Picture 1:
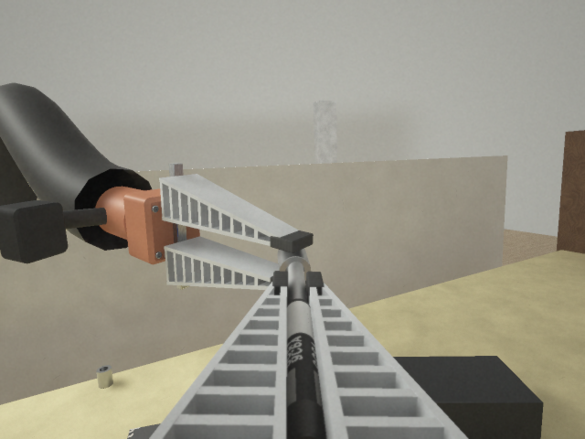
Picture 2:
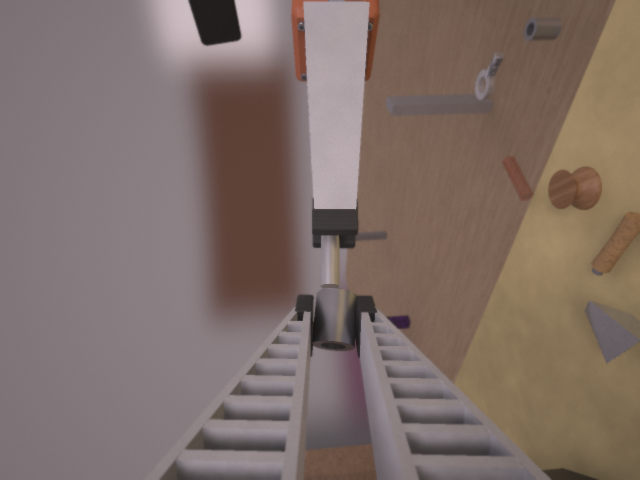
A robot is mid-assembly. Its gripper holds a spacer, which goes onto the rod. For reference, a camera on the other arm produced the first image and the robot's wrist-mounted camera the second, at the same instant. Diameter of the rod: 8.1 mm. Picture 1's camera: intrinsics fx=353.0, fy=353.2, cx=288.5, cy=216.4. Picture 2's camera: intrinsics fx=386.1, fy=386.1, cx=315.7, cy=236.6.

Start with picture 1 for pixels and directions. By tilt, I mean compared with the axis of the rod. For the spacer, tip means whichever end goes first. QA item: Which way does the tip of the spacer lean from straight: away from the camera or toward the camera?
The tip leans 5° away from the camera.

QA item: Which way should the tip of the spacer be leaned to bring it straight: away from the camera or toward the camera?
The tip should be leaned 5° toward the camera.

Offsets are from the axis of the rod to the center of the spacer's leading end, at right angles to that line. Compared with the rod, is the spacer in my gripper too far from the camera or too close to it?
It's too far from the camera.

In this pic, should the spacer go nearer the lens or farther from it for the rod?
Nearer

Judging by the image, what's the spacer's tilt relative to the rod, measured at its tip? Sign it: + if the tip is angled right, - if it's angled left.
4°
